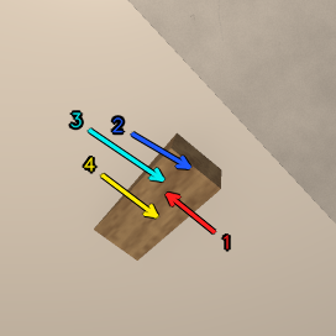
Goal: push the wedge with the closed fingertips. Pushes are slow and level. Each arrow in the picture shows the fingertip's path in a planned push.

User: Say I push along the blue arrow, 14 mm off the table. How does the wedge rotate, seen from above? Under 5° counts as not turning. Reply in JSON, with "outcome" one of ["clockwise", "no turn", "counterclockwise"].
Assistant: {"outcome": "clockwise"}

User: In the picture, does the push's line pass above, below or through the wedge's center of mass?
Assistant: Above it

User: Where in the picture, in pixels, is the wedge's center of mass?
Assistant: (165, 193)

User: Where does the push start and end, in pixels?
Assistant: From (133, 134) to (188, 166)
